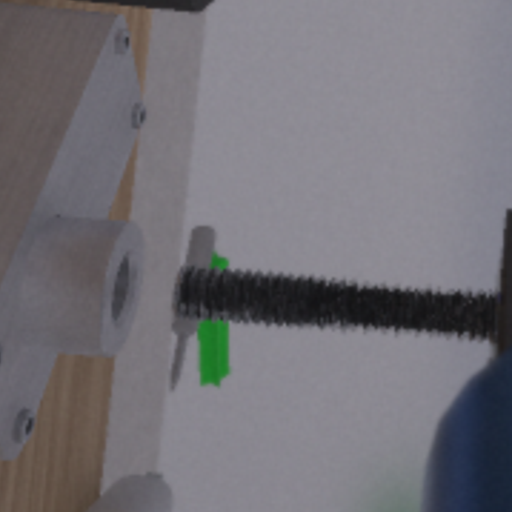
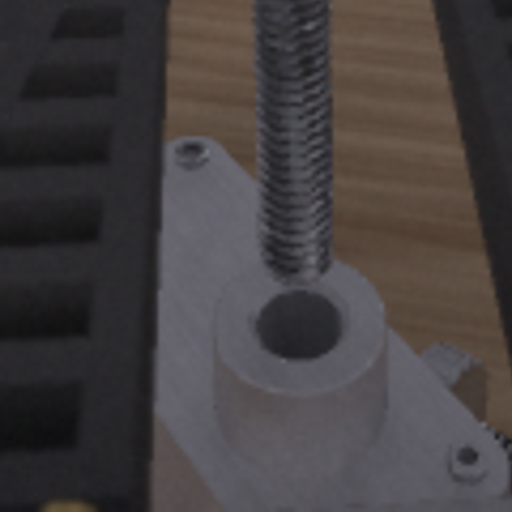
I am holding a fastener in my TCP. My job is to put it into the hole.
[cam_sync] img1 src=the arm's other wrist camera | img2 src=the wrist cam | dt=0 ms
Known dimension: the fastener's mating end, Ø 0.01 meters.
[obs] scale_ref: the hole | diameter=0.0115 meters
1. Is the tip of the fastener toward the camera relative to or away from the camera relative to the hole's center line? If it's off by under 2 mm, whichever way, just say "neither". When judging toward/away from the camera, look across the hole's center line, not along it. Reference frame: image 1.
neither
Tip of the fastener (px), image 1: (179, 291)
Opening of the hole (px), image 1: (125, 288)
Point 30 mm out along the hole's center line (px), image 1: (297, 302)
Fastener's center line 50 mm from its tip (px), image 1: (462, 314)
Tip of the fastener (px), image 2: (296, 258)
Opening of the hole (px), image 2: (299, 318)
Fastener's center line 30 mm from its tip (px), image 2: (293, 59)
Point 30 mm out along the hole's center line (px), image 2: (295, 123)
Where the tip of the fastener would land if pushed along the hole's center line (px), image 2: (297, 317)
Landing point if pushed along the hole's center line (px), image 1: (125, 286)
